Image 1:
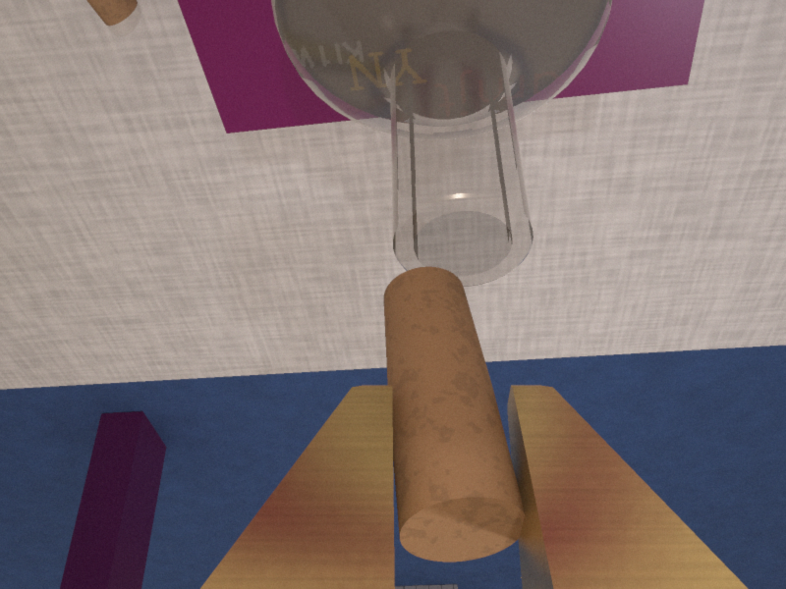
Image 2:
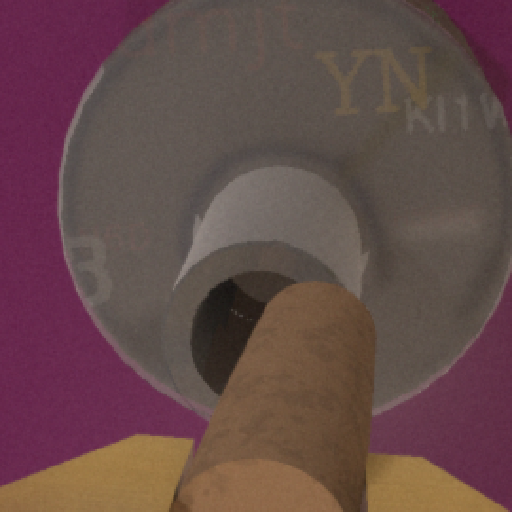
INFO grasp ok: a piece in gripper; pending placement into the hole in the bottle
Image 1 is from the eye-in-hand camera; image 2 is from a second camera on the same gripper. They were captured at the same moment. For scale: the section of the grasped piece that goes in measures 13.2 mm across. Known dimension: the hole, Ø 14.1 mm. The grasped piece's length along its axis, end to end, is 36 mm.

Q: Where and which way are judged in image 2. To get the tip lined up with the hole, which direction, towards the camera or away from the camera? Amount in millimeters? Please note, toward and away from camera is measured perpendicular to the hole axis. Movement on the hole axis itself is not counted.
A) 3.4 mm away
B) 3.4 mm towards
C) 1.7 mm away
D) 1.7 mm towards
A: A

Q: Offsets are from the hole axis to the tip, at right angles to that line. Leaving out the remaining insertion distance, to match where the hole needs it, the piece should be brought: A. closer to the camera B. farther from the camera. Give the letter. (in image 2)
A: B

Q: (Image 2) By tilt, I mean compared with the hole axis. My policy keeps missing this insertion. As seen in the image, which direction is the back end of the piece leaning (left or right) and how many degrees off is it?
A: Left, 4 degrees

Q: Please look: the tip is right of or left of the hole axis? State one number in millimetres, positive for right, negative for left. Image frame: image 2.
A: 5.5

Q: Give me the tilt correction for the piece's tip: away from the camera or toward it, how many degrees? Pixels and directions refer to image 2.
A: Away from the camera, 7°

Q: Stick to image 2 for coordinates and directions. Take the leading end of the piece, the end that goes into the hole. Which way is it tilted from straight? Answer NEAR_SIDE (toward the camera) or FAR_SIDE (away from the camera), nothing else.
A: NEAR_SIDE
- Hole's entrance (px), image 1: (462, 245)
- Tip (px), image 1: (423, 296)
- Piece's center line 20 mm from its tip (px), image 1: (442, 410)
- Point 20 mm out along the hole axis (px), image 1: (472, 362)
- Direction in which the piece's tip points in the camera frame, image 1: [-0.08, -0.70, 0.70]
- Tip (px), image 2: (317, 337)
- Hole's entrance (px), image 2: (260, 340)
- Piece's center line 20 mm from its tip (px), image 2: (289, 438)
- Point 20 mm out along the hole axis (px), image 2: (245, 411)
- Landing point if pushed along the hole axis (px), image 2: (319, 315)
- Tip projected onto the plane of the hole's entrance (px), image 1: (422, 258)

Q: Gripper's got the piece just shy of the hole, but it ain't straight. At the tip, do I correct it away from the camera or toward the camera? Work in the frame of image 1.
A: Toward

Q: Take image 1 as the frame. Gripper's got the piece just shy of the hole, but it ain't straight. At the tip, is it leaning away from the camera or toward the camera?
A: Away

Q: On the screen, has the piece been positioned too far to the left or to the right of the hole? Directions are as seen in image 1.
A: It has been positioned too far to the left.

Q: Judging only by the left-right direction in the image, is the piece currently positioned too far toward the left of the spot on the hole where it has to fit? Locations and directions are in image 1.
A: Yes
